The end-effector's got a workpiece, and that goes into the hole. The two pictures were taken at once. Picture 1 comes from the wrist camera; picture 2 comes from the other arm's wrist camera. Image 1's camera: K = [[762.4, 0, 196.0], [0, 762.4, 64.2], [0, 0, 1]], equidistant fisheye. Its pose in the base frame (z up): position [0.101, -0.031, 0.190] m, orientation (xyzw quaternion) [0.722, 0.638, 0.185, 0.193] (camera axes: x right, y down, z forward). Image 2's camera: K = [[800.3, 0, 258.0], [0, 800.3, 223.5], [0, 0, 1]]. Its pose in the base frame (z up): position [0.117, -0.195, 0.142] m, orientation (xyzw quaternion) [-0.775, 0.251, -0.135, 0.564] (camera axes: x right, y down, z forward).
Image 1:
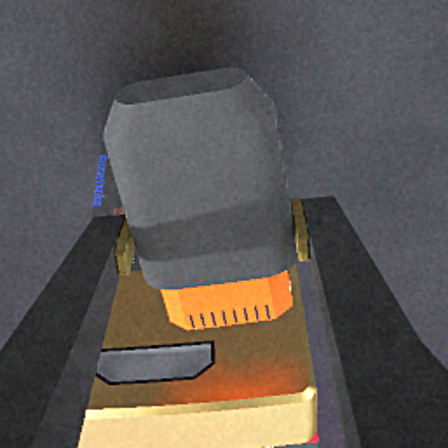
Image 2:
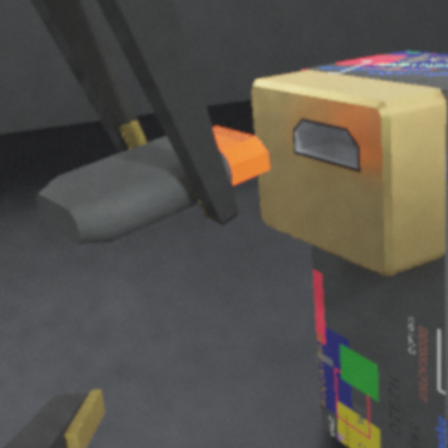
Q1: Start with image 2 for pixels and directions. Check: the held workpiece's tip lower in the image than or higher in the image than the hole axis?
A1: Higher
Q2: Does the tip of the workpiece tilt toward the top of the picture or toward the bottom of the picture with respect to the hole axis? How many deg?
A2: Up, 8°
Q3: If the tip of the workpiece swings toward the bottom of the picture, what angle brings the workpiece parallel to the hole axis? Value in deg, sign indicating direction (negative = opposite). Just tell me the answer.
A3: 8
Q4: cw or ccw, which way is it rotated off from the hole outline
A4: cw
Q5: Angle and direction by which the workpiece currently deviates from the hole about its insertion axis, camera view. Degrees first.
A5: 2° clockwise
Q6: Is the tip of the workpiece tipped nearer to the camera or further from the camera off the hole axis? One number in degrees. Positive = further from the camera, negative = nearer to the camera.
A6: 2
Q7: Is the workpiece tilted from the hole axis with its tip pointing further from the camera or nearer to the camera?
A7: Further
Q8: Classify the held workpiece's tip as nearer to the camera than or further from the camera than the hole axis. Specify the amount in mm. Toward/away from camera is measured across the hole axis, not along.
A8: Further, 16 mm
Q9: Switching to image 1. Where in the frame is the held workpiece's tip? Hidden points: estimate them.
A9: (231, 312)
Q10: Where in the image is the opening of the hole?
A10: (152, 363)
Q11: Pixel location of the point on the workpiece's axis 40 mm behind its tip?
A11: (189, 126)
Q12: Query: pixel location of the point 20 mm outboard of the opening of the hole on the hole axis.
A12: (134, 298)
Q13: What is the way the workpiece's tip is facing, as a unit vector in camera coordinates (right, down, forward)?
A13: [0.19, 0.90, 0.40]
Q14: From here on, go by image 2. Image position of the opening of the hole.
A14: (324, 142)
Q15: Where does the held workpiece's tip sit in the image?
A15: (238, 145)
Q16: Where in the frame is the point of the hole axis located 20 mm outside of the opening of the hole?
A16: (250, 160)
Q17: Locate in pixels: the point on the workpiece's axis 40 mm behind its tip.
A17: (88, 205)
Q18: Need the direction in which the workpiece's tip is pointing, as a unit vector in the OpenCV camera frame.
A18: [0.78, -0.37, 0.50]
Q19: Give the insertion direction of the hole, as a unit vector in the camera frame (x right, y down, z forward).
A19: [0.84, -0.24, 0.49]
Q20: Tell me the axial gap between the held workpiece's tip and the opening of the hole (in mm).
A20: 13 mm
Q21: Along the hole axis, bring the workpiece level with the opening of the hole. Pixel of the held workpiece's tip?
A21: (283, 135)
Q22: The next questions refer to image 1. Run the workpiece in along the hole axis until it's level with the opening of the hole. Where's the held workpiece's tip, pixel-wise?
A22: (237, 353)
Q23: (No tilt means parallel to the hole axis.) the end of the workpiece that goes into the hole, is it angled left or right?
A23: right
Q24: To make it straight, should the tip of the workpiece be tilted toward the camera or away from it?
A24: The tip should be tilted 8° away from the camera.
